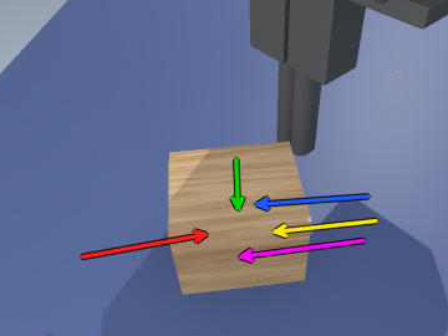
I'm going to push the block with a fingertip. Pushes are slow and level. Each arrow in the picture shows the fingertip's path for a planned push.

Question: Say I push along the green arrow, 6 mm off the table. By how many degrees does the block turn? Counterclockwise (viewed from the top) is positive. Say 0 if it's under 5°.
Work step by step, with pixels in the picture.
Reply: The push goes from [236, 159] to [238, 208].
In the picture, it goes mostly down.
The center of mass is at [236, 216]. Projected to the push's height, it's at [238, 234].
The push's line passes through the center of mass.
Pushing down, through the center of mass, slides it with almost no turn.
Answer: 0
